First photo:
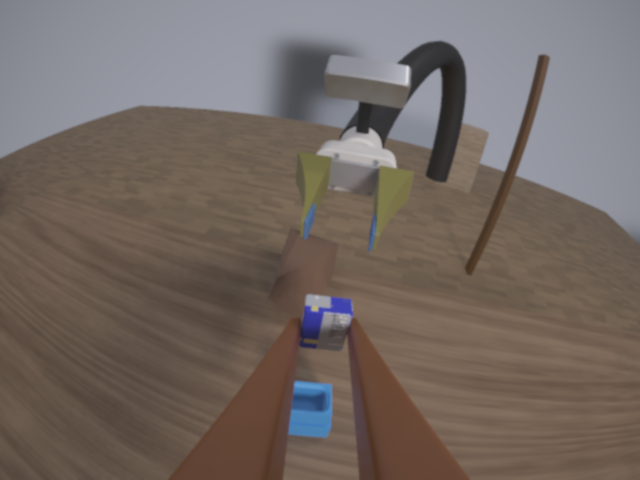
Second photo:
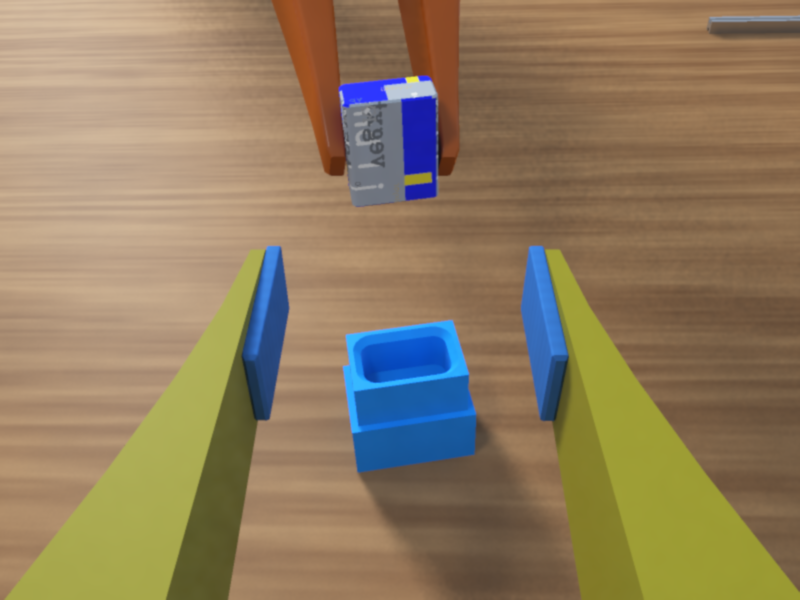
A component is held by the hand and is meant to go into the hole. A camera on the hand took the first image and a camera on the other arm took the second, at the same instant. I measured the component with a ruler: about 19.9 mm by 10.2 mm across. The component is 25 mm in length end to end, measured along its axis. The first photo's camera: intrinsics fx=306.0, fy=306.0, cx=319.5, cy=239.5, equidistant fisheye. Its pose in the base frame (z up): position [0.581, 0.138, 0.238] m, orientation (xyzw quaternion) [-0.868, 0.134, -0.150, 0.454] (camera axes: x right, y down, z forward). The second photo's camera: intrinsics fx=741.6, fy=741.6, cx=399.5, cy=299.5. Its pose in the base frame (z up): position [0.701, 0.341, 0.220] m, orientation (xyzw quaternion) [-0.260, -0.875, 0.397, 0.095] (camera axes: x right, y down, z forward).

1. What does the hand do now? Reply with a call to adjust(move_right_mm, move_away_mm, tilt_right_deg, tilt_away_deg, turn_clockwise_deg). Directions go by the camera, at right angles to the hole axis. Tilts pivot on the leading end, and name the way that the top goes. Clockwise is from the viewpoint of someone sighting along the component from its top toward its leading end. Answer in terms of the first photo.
adjust(-0.9, -1.5, 0, 0, 0)
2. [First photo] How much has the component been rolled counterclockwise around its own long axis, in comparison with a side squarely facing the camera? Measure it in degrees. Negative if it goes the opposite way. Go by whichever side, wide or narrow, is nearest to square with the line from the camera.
9
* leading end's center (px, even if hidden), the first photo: [320, 341]
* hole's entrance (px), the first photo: [305, 397]
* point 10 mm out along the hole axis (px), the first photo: [307, 389]
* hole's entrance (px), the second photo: [405, 354]
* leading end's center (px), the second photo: [393, 191]
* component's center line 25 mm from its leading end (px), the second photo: [387, 90]
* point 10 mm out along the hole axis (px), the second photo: [404, 328]
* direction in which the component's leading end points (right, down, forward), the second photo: [0.04, 0.74, 0.67]
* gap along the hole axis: 56 mm
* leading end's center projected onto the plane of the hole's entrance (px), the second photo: [402, 357]
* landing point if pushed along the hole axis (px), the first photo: [307, 395]
